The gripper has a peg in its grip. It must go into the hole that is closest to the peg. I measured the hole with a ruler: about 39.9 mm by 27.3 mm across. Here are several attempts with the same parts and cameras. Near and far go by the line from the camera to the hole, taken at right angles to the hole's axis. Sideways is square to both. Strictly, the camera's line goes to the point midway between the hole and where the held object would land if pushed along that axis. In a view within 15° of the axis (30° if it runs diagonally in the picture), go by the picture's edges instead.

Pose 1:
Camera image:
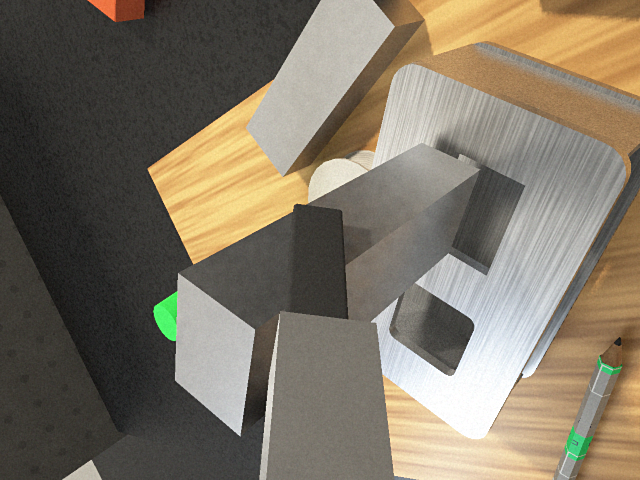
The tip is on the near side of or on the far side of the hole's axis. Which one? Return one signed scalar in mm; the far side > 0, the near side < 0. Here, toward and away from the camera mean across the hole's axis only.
5.0

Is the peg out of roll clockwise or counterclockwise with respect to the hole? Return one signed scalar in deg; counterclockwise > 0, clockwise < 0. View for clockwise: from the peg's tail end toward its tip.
0

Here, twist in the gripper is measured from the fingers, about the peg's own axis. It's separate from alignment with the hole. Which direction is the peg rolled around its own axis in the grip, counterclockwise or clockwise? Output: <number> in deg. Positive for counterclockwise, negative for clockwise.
0

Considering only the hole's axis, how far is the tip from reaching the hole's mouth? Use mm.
5.0 mm

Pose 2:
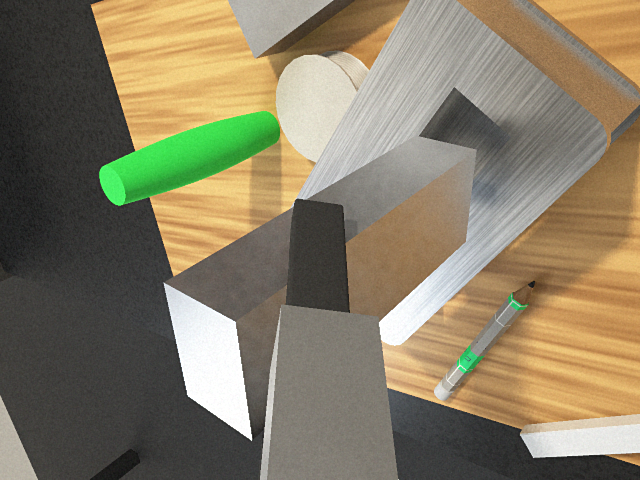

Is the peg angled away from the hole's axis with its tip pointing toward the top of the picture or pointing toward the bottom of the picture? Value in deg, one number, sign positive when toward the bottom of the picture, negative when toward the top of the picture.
-1

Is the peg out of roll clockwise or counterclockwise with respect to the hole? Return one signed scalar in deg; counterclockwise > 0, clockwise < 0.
31

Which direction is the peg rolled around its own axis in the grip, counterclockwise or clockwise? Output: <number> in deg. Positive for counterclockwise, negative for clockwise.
12

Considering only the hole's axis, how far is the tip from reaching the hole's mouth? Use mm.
17.7 mm

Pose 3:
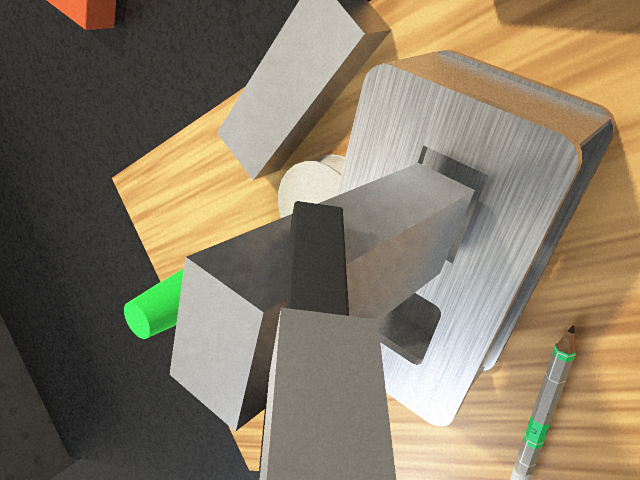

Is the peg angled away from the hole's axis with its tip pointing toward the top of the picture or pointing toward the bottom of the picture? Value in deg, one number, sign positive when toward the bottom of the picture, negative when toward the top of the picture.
2

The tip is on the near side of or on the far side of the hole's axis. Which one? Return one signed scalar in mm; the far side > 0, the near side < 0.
-0.3

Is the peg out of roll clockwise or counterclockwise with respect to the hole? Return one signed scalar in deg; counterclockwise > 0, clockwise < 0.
0

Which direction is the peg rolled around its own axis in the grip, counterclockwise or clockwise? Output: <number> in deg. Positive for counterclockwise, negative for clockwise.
0

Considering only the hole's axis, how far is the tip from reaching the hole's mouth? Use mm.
10.7 mm

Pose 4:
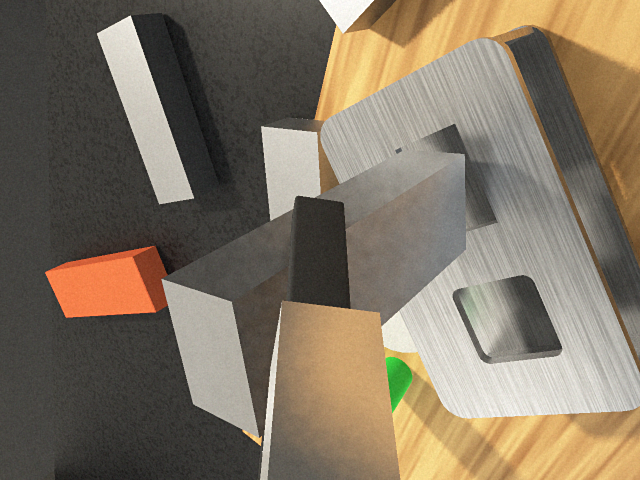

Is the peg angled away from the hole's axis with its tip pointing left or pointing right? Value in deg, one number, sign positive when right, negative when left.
3

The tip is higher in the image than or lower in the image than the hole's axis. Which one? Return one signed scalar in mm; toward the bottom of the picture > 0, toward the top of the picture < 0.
1.3

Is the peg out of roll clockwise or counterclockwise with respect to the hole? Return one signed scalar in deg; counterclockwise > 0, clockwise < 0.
-24

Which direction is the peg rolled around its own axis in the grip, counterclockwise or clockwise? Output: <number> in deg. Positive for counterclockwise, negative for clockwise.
20

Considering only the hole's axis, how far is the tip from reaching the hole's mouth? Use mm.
12.4 mm
